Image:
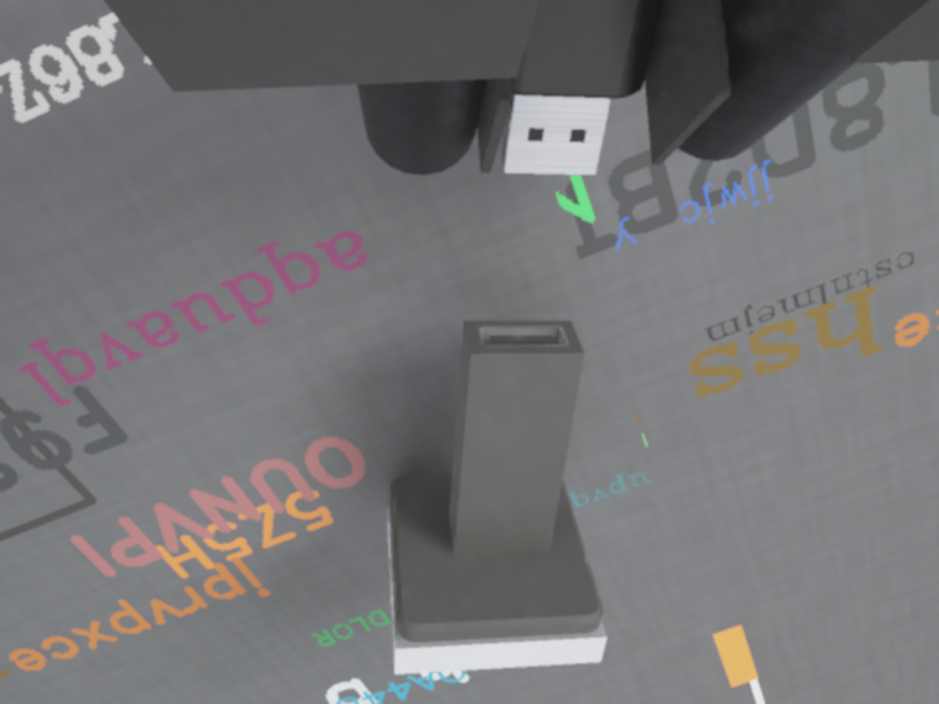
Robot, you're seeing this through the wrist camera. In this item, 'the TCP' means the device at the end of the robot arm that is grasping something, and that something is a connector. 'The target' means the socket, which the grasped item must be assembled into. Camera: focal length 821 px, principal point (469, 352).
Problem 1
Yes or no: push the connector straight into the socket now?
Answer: No. Swing the connector's tail end 10° away from the camera, pivoting on its tip. Move the connector 1 mm away from the camera. Then push it straight in.
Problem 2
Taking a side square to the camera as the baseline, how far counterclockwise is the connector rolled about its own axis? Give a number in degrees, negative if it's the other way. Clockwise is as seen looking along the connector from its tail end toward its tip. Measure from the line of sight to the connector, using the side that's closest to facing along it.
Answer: 13
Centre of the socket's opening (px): (522, 336)
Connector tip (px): (547, 166)
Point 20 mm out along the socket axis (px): (538, 211)
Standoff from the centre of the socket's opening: 27 mm
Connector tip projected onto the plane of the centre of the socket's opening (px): (525, 340)
